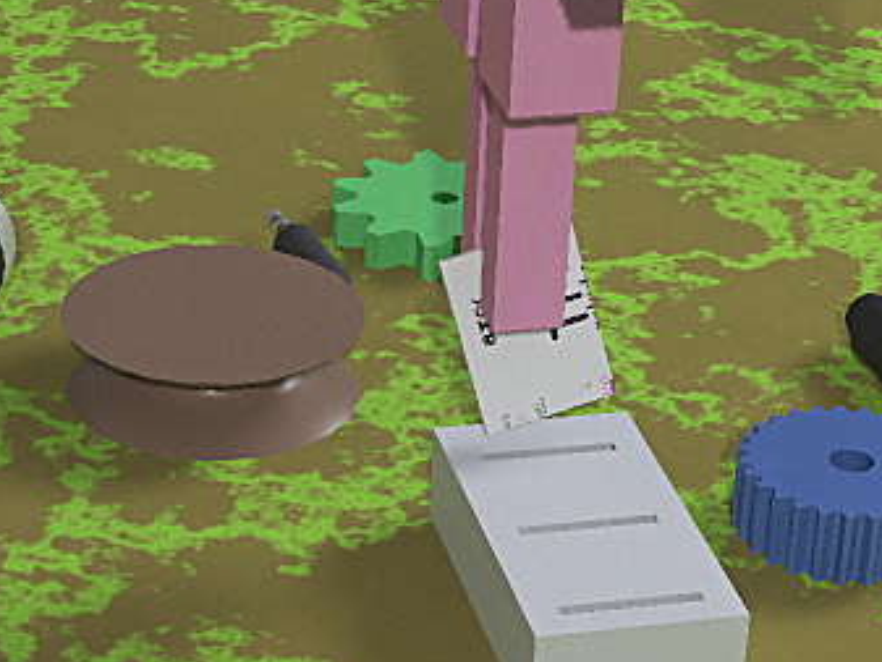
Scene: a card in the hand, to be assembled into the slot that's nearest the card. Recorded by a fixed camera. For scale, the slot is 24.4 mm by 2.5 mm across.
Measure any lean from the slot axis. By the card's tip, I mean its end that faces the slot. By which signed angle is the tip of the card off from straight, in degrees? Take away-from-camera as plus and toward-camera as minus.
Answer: -11°
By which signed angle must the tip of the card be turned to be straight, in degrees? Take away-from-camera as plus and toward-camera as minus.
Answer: +11°
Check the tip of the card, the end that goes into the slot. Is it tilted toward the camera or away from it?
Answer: Toward the camera
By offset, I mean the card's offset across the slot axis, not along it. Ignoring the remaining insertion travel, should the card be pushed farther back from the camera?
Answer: No.
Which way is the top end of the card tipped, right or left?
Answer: It's tipped left.
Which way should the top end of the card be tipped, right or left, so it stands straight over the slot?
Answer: It should be tipped right.
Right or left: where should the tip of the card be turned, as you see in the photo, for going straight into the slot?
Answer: left
